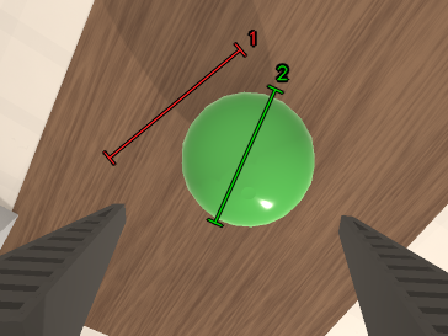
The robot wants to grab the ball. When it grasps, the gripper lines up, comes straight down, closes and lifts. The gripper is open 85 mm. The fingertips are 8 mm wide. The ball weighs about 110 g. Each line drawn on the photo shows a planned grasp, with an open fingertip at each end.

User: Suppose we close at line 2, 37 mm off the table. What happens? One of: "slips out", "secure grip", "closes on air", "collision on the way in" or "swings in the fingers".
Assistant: secure grip
